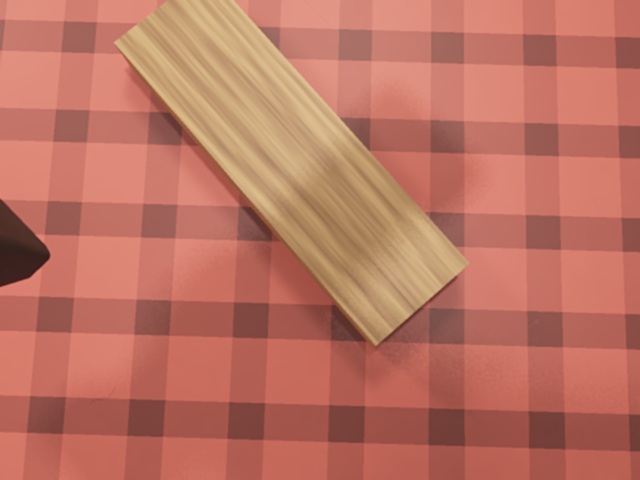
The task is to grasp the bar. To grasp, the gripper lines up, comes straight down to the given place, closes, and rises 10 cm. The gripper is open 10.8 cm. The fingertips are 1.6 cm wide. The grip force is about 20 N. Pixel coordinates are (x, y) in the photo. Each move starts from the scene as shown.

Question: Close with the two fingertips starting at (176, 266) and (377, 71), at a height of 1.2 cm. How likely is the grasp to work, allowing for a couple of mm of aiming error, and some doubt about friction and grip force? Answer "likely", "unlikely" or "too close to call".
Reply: likely

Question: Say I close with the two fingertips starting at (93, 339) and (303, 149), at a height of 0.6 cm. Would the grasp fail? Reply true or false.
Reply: true

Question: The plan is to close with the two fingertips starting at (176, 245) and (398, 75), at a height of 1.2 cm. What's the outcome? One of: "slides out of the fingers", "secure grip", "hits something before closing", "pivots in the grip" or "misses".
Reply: secure grip

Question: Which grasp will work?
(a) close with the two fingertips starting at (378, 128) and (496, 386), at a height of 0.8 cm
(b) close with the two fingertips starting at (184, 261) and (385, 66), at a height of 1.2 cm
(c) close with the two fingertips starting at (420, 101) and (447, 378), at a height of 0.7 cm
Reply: (b)

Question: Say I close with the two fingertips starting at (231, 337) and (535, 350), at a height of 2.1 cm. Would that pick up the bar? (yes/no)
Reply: no

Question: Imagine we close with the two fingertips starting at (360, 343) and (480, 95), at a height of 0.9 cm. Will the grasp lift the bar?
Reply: No
